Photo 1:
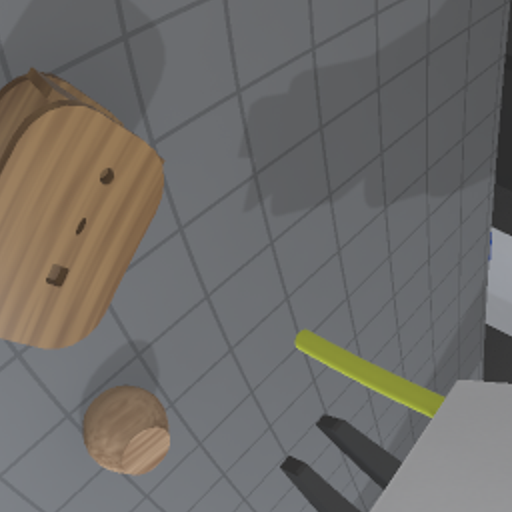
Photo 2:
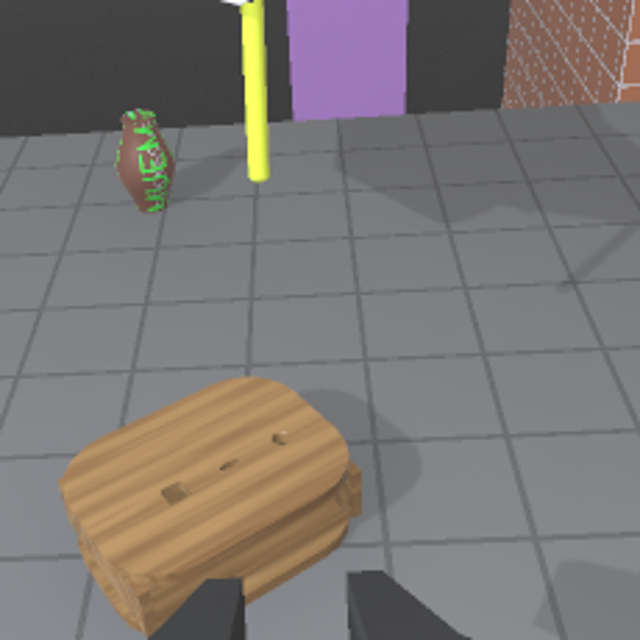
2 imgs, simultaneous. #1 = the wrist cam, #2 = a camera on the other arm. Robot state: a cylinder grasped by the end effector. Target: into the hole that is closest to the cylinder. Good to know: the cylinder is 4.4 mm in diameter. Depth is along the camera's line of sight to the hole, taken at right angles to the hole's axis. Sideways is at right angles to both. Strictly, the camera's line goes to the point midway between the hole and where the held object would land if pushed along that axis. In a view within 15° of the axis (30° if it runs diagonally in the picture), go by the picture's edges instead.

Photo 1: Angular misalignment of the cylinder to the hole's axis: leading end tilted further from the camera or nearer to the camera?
further

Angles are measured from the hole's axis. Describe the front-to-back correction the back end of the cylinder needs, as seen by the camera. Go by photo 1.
Leaning away from the camera

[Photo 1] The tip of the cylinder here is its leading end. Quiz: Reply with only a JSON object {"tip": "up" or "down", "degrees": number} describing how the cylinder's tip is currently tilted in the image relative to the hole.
{"tip": "down", "degrees": 5}

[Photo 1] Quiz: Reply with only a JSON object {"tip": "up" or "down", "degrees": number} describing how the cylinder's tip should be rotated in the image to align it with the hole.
{"tip": "up", "degrees": 5}
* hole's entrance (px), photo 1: (107, 176)
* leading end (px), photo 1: (300, 338)
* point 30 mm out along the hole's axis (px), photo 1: (167, 232)
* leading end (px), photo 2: (259, 179)
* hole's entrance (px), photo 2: (281, 437)
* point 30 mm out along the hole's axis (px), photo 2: (273, 347)
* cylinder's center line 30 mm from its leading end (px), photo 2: (253, 34)
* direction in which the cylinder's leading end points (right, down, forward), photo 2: [0.03, 0.89, 0.46]
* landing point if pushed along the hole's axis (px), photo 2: (281, 437)
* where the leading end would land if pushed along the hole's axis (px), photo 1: (107, 176)
